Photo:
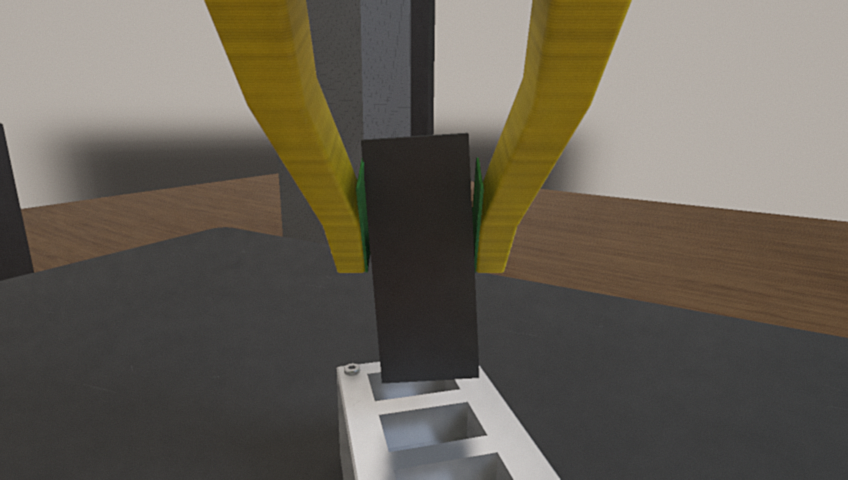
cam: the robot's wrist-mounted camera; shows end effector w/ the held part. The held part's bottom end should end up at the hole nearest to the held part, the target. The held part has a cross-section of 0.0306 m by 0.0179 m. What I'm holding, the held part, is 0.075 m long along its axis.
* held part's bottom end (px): (430, 368)
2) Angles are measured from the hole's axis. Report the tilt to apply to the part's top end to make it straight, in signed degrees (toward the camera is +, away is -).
+4°
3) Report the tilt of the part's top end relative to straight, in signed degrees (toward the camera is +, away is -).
-4°
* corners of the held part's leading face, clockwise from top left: (386, 359), (474, 354), (479, 378), (381, 384)
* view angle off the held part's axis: 64°
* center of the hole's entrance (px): (431, 424)
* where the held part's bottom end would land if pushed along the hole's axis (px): (429, 410)
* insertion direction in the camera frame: [-0.01, 0.96, 0.26]
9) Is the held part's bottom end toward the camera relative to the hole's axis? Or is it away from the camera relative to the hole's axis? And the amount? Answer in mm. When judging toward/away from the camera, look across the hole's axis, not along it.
away, 7.9 mm
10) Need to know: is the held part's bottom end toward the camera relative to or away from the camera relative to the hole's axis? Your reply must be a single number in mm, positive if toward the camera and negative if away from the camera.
-7.9
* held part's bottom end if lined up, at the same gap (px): (432, 381)
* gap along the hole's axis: 15.7 mm
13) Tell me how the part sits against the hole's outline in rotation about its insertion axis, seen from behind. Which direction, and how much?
Clockwise, 15 degrees
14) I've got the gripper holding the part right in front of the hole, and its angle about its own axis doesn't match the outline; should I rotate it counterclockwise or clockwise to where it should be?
Rotate it 15° counterclockwise.
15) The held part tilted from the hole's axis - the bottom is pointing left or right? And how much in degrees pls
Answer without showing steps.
right, 4°
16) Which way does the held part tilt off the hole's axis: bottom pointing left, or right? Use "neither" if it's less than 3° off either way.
right
